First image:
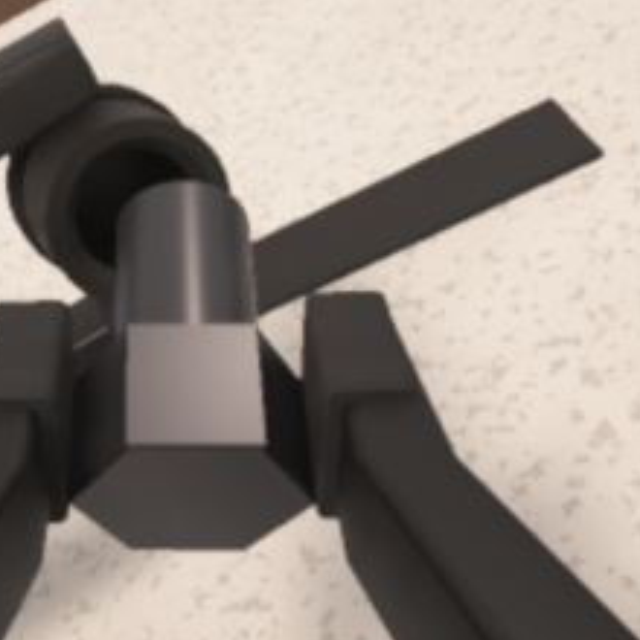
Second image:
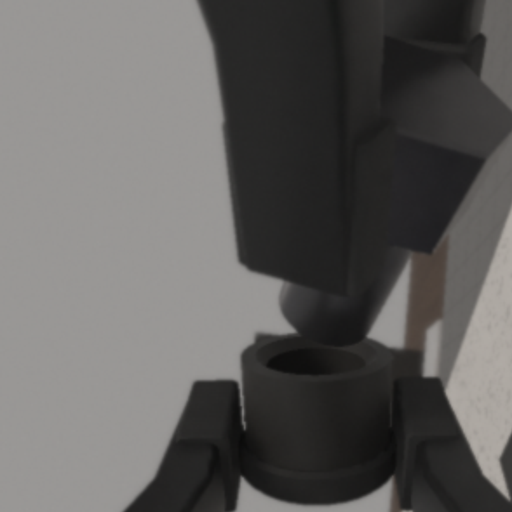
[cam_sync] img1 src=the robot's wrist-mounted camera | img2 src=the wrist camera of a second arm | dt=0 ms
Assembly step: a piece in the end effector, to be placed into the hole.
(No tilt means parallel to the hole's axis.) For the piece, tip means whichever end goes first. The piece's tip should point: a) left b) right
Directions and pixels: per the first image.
a

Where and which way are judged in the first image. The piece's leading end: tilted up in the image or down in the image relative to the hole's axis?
up

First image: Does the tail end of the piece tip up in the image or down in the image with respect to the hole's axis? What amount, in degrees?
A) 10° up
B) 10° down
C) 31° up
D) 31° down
D
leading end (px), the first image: (182, 229)
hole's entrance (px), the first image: (141, 215)
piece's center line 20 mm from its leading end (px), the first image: (186, 344)
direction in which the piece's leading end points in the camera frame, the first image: [0.02, -0.80, 0.60]
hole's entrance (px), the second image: (315, 353)
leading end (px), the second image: (326, 308)
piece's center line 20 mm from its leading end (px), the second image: (364, 223)
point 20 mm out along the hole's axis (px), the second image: (314, 244)
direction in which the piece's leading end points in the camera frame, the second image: [-0.27, 0.57, 0.78]
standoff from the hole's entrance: 8 mm
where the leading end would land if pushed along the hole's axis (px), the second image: (326, 348)
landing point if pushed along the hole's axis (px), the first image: (165, 214)
